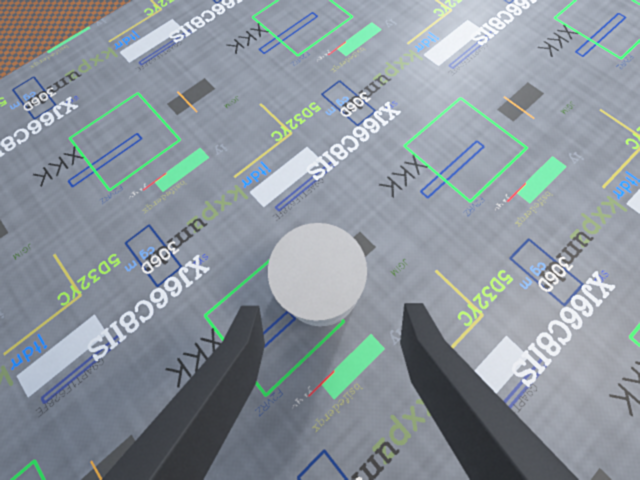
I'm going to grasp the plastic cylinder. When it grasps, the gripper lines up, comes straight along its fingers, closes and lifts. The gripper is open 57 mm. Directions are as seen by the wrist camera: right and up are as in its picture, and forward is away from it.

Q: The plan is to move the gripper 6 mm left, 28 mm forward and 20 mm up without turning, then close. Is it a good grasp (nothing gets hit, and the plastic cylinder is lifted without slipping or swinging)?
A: Yes.

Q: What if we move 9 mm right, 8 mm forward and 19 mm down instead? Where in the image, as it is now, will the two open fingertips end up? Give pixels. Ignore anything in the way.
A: [285, 366] and [417, 364]

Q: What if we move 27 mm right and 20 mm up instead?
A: [328, 277] and [468, 274]

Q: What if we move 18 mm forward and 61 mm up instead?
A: [269, 184] and [391, 181]

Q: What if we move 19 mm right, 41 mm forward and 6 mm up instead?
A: [311, 294] and [418, 292]

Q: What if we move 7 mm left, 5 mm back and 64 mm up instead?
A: [242, 168] and [387, 164]

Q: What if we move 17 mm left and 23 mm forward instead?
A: [236, 314] and [354, 312]
